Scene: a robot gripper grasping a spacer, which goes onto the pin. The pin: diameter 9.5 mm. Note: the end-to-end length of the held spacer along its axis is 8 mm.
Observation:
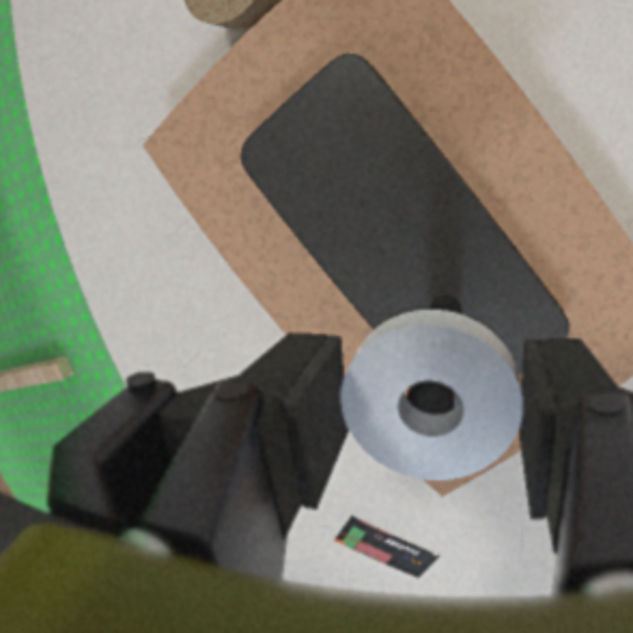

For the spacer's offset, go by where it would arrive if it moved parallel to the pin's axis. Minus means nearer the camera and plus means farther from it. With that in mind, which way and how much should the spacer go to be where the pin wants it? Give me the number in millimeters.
+3 mm
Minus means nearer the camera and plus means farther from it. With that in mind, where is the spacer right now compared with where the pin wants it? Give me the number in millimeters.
-3 mm
